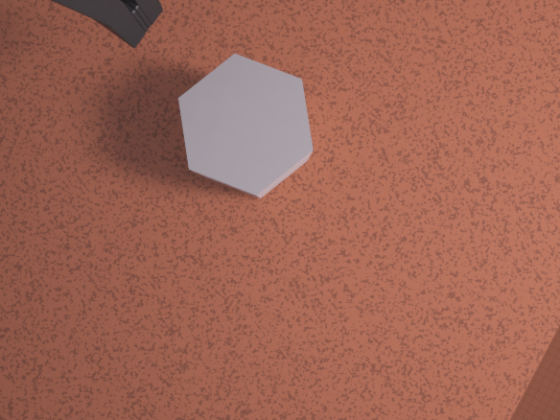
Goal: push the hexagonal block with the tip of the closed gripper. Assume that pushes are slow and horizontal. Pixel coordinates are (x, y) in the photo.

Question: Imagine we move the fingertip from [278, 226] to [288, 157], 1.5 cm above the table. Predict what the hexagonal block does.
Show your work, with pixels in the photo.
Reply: In the photo, it goes mostly up.
The center of mass is at [248, 132].
The push's line passes right of the center of mass.
Pushing up, right of the center of mass, turns it counterclockwise.
Answer: It slides, and turns counterclockwise by about 25° (seen from above).
